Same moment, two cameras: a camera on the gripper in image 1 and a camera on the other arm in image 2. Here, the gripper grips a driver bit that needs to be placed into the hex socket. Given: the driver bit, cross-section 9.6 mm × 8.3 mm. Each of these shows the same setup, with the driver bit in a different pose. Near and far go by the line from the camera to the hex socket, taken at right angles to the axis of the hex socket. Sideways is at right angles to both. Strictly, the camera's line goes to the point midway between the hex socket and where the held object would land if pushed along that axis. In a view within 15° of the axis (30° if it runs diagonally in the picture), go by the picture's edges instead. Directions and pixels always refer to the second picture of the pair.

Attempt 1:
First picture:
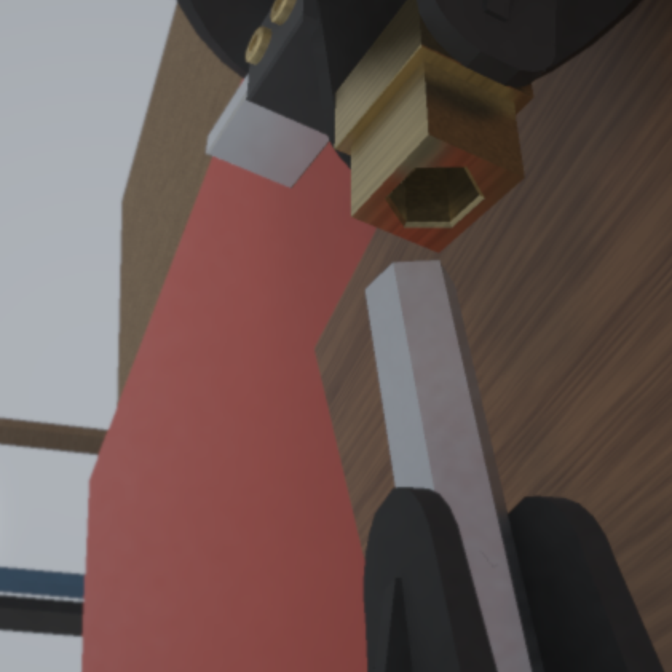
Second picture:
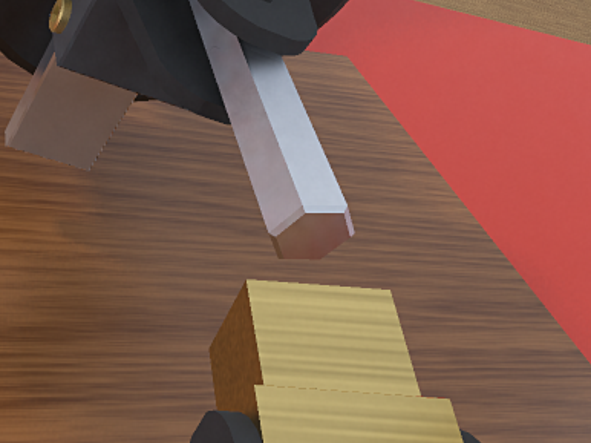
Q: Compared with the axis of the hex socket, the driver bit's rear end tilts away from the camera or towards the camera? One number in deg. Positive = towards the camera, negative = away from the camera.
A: -3
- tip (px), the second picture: (313, 236)
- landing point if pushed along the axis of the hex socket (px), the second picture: (332, 317)
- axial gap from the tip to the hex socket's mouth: 10.7 mm

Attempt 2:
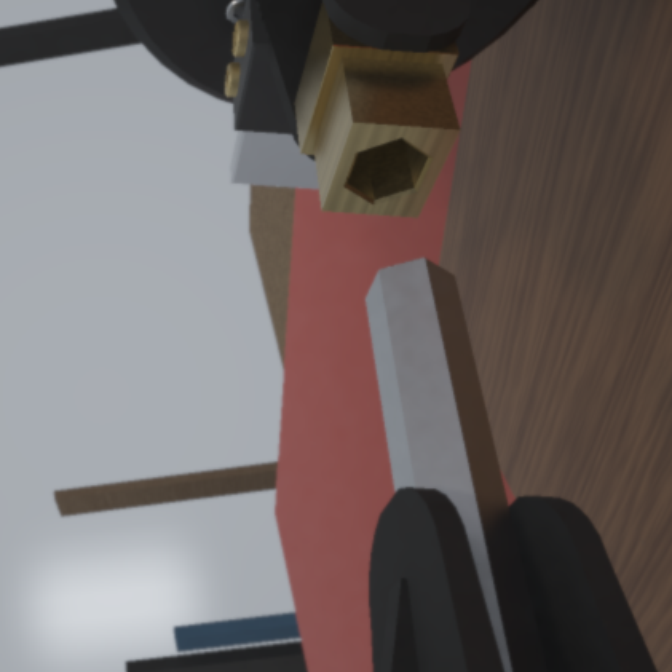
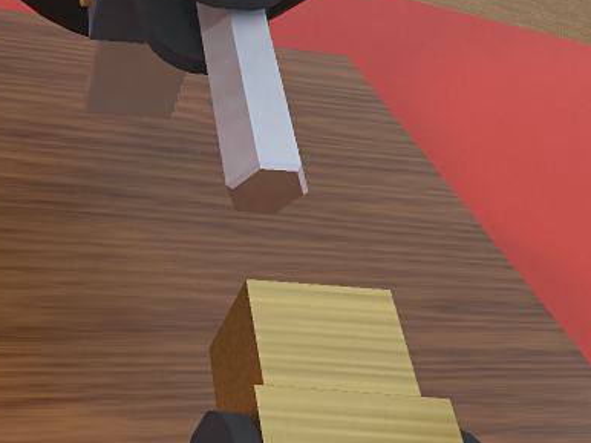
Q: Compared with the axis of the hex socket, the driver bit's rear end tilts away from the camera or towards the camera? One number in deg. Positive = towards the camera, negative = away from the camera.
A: 0
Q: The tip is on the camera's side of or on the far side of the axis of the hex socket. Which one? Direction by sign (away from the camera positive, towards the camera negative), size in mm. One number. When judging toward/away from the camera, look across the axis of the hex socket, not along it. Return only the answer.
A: 0.0
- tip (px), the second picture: (267, 192)
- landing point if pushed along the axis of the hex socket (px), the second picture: (294, 320)
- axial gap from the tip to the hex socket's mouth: 18.1 mm

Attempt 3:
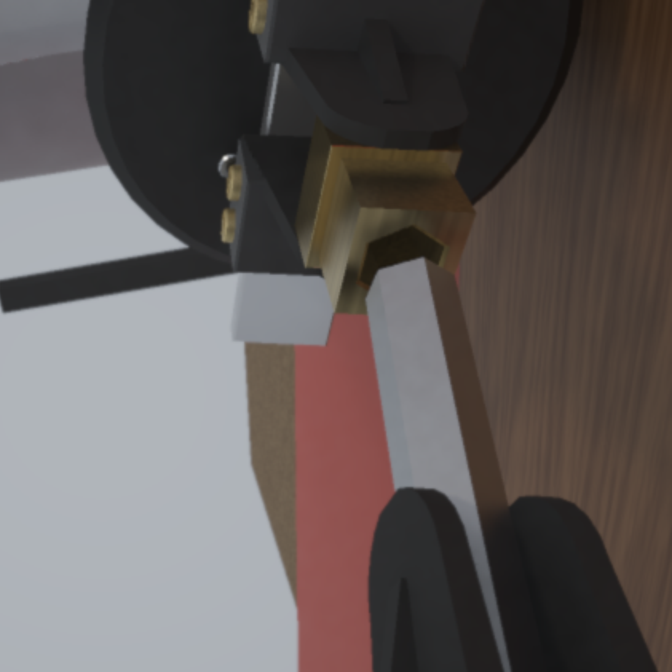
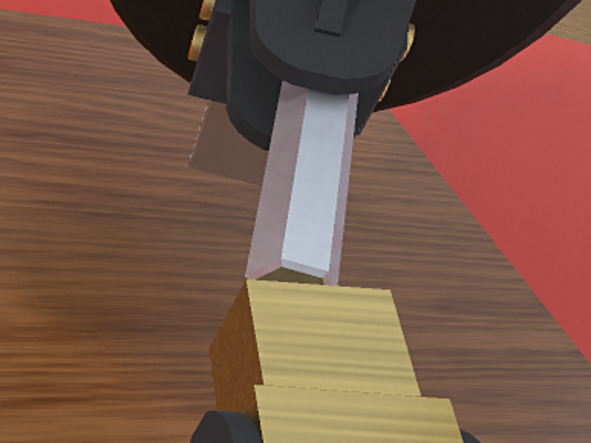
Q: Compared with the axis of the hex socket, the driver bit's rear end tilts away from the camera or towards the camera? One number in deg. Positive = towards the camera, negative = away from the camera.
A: -7
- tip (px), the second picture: (289, 292)
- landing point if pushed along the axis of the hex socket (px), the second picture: (295, 320)
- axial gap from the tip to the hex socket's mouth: 3.6 mm

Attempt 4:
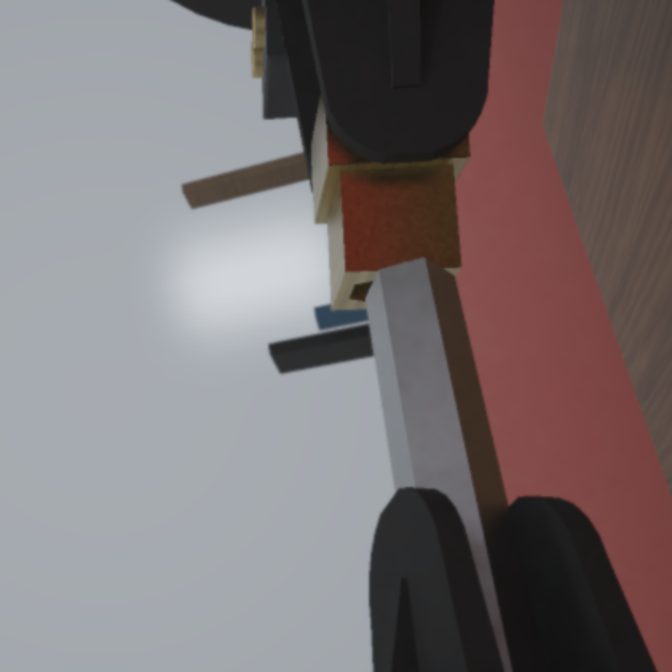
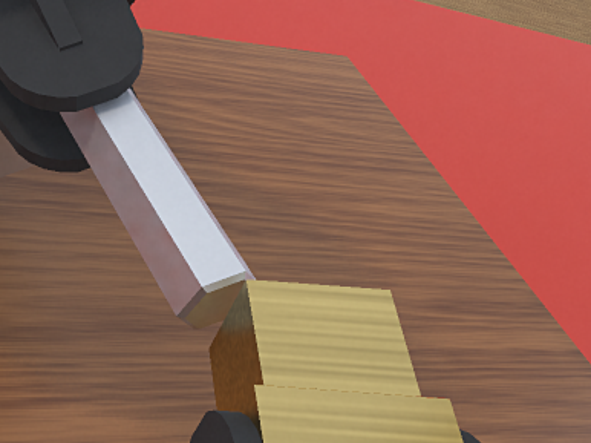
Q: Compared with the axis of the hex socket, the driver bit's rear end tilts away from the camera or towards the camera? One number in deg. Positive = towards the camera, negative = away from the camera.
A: +9
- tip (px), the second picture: (221, 305)
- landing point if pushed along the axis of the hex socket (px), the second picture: (222, 318)
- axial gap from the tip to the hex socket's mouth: 1.7 mm

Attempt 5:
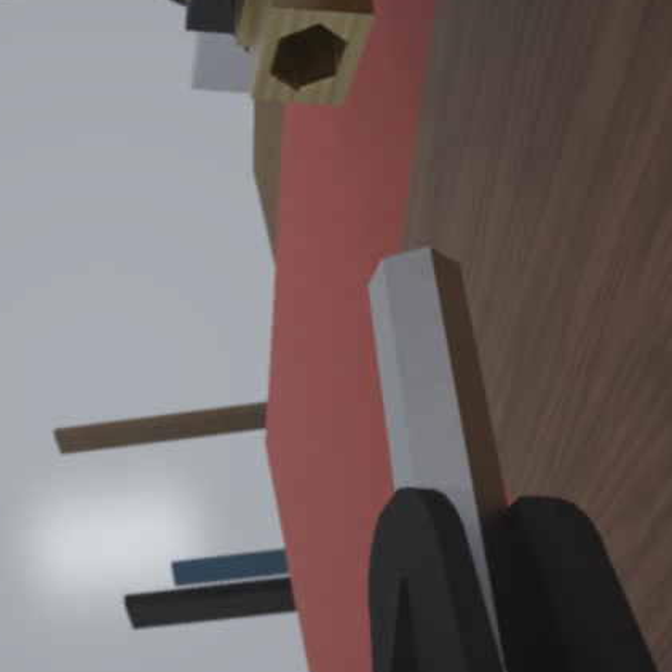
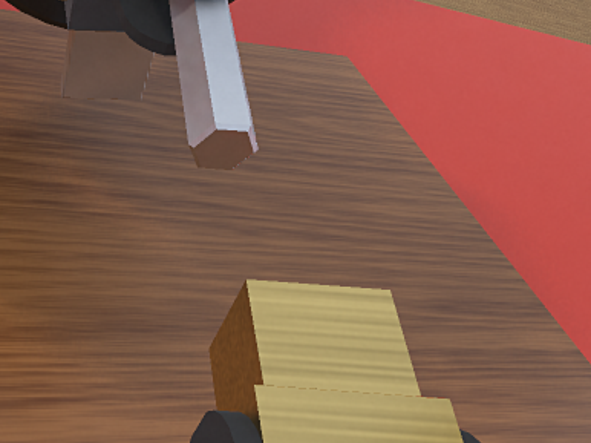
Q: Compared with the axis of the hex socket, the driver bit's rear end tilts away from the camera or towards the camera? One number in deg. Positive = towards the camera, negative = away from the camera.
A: 0
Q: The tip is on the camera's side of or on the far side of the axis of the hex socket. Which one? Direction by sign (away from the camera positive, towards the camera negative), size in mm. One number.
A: +8.1
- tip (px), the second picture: (223, 150)
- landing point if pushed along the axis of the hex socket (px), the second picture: (260, 365)
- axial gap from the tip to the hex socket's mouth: 34.3 mm
